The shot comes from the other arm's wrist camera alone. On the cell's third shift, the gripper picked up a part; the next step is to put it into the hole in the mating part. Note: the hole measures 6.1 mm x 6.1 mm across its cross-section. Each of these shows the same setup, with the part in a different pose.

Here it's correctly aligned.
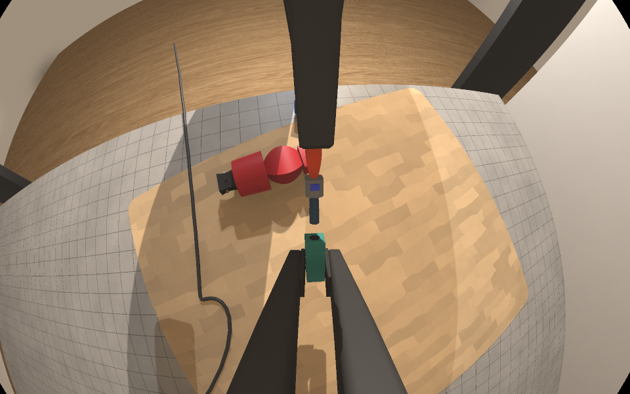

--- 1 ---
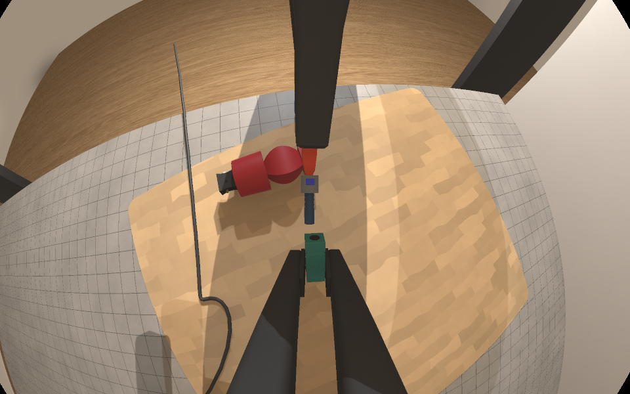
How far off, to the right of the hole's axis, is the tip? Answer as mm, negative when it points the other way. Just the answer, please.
-2.9
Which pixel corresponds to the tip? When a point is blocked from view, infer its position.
(309, 223)

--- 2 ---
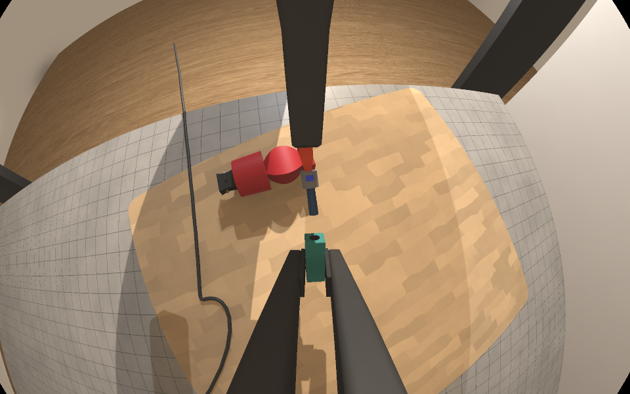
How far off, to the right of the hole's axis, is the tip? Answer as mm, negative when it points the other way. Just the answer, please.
-0.2
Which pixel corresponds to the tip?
(313, 214)

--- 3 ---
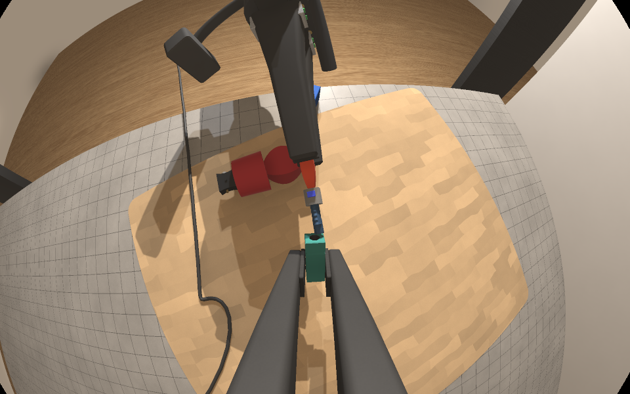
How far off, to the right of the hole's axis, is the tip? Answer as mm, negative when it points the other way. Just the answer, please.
3.1
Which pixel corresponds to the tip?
(319, 233)

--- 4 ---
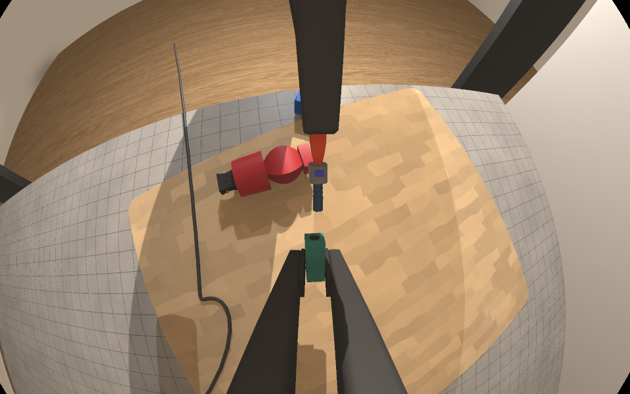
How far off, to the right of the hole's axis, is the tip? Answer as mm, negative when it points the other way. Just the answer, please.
2.2
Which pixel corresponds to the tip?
(317, 210)

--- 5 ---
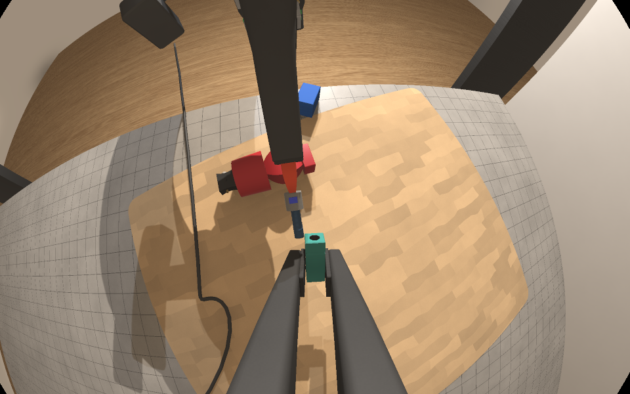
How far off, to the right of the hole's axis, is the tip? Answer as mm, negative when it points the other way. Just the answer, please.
-9.2
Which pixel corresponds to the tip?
(299, 237)

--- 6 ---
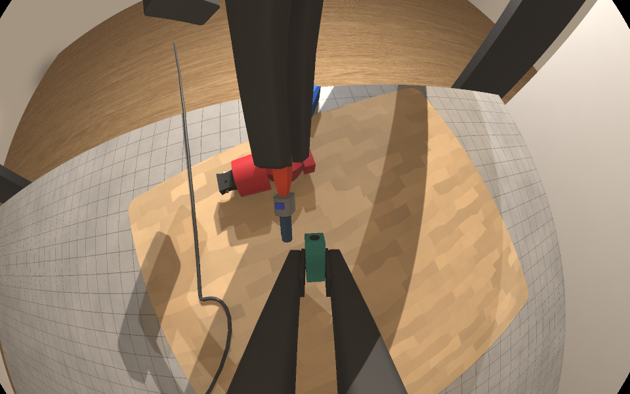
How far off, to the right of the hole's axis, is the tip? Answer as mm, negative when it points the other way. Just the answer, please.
-16.6
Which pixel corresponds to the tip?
(287, 240)

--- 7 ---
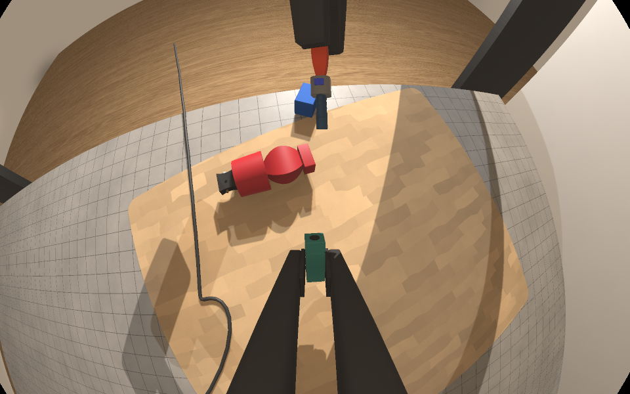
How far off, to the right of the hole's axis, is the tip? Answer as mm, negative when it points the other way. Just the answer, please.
4.8
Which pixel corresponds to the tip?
(322, 129)
